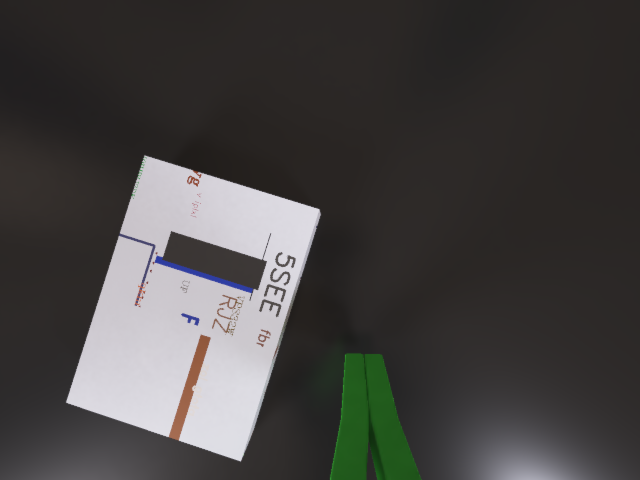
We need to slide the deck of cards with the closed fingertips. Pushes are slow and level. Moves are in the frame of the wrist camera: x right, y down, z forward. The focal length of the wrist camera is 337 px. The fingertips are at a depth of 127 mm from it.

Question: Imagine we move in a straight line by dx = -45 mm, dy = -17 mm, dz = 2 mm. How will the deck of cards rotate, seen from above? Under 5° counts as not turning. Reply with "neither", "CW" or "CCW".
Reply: neither

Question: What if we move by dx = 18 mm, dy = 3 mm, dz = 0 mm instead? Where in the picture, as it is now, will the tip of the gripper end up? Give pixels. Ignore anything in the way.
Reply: (409, 373)

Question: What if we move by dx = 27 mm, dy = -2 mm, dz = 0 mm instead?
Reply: (433, 359)

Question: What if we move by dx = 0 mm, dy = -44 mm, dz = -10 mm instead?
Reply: (366, 248)

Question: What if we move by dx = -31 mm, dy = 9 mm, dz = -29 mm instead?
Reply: (268, 432)
